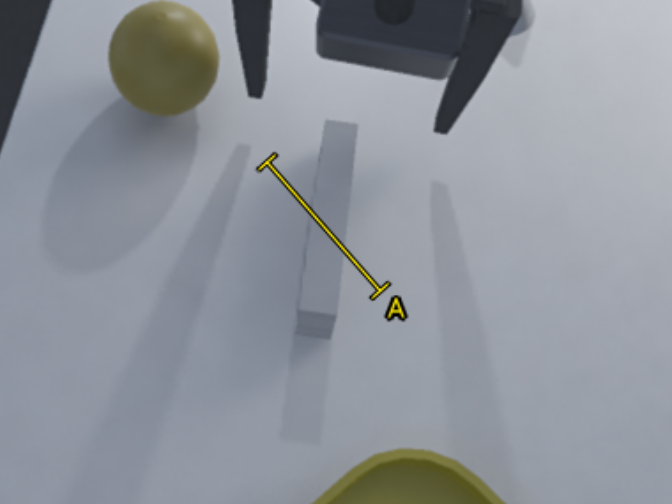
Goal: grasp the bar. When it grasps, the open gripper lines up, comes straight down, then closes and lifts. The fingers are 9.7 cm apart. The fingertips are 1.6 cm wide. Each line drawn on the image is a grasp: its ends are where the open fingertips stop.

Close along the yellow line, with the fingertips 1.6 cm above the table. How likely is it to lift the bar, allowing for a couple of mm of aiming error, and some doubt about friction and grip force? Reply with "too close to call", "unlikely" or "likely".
likely
